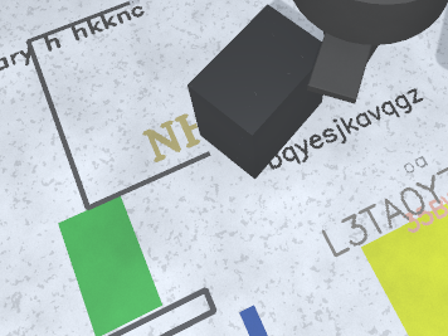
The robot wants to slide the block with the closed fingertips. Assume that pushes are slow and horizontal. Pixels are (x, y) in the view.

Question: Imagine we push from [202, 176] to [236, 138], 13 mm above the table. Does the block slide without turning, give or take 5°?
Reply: Yes
